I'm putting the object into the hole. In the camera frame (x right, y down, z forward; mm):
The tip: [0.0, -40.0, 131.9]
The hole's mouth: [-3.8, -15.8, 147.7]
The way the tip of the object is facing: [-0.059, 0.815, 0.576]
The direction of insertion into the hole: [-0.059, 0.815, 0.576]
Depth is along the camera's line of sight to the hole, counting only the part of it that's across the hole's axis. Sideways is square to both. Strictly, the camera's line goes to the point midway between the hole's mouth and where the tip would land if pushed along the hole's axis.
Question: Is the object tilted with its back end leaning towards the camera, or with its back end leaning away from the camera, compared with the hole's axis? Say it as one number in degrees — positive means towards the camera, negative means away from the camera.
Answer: 0
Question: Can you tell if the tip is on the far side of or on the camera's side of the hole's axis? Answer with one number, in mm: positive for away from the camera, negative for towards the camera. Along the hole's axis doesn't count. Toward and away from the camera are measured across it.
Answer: 1.0
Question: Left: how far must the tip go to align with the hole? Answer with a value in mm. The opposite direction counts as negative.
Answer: 2.1
